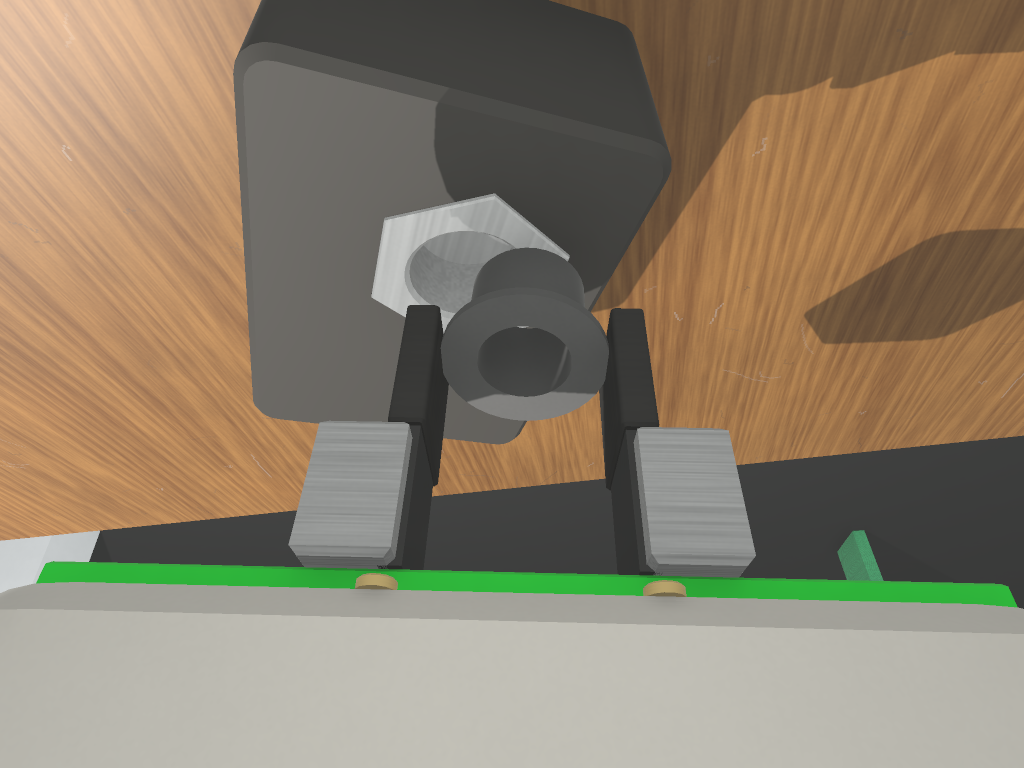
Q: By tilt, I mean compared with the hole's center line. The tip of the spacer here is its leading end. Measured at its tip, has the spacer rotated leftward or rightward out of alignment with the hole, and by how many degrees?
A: Rightward, 5°

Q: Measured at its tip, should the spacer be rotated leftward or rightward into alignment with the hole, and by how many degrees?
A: Leftward, 5°

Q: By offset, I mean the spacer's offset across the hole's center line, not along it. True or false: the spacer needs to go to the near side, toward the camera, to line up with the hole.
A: False

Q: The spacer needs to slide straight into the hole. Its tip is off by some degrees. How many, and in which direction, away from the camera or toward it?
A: 10 degrees, away from the camera.

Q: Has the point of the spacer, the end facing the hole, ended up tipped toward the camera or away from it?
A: Away from it

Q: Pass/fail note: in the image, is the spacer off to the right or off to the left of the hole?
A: Off to the right

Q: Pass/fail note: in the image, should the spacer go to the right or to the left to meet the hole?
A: To the left
